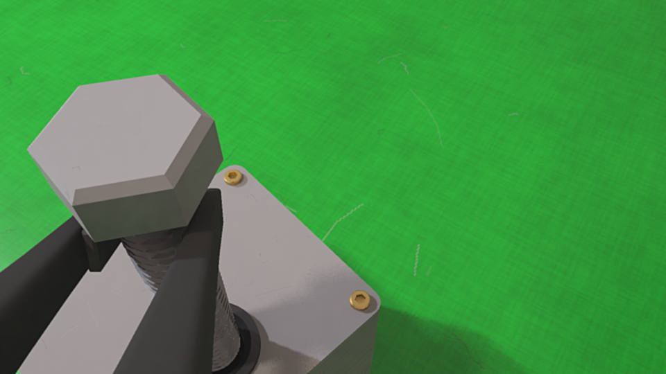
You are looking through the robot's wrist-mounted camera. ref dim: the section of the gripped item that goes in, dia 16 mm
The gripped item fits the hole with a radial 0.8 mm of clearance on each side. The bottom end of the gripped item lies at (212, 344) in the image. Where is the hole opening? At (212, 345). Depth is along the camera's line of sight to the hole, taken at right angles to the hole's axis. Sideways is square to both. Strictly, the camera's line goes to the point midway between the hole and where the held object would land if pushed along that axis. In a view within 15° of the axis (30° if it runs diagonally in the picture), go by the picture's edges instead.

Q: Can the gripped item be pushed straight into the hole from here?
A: Yes. It's lined up and straight, so push it straight in.
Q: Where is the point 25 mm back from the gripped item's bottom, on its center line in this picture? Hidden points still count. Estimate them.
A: (195, 305)
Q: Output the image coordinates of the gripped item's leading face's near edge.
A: (222, 367)
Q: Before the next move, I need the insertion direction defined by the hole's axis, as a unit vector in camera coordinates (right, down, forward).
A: [0.00, 0.60, 0.80]
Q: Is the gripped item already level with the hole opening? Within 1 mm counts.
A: Yes
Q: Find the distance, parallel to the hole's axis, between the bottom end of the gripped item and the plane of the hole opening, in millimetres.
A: 0.2 mm
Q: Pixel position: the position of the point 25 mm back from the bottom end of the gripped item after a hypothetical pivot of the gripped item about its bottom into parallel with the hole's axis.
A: (195, 305)
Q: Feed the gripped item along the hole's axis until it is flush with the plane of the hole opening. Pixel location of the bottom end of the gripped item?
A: (212, 345)
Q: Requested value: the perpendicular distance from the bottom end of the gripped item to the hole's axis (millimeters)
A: 0.1
